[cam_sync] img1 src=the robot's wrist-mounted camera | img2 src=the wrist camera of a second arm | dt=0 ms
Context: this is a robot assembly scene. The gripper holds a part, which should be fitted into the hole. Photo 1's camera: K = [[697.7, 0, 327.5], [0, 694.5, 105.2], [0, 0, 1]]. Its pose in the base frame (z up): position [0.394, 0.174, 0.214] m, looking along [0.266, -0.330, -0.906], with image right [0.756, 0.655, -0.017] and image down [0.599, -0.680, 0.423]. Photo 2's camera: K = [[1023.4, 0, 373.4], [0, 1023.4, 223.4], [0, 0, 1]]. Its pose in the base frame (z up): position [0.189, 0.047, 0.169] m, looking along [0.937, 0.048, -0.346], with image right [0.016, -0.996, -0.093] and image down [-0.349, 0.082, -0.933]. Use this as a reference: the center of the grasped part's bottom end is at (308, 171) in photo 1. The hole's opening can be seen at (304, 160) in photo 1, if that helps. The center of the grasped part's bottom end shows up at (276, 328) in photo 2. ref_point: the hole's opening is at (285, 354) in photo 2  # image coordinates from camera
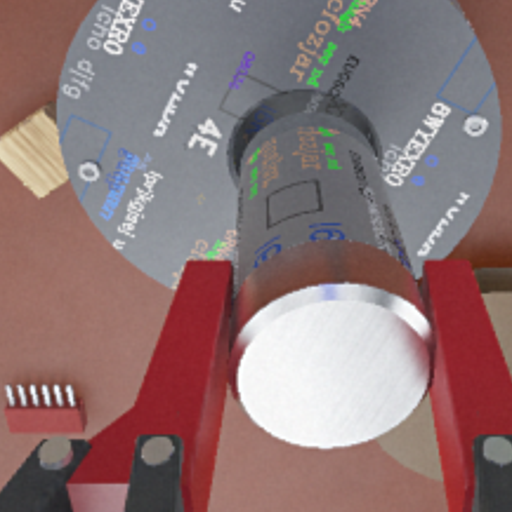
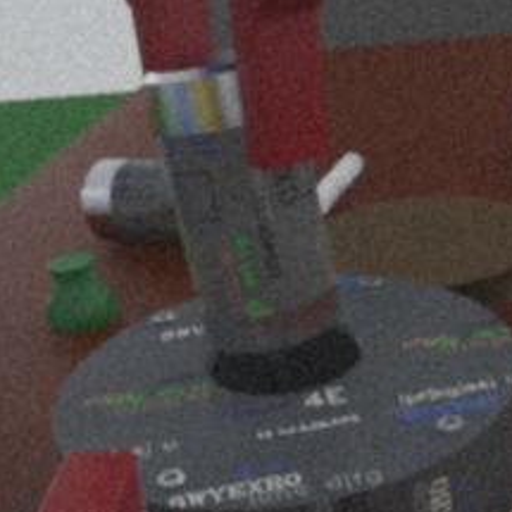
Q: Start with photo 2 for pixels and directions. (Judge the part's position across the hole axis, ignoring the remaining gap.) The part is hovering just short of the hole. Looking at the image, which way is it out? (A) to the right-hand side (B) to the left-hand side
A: B

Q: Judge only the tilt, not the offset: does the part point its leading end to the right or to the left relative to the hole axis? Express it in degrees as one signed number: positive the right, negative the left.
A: 5

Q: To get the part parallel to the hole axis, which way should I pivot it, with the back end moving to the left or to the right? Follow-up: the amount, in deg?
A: right, 5 degrees

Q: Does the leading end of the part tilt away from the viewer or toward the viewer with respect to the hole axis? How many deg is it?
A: toward, 4 degrees
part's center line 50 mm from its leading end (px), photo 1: (322, 279)
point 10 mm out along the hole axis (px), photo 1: (303, 177)
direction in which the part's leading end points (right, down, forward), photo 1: [-0.09, -0.39, 0.91]
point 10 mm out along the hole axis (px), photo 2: (281, 323)
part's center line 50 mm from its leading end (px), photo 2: (238, 162)
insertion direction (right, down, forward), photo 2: [0.09, 0.93, 0.35]
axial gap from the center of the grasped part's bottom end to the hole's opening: 8.2 mm
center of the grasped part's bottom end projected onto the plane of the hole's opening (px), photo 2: (280, 354)
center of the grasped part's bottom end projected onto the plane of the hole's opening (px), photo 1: (309, 157)

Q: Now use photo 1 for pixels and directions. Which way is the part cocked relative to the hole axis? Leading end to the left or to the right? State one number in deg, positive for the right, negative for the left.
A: -6

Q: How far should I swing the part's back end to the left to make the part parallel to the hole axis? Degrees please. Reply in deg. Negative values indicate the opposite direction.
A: 6
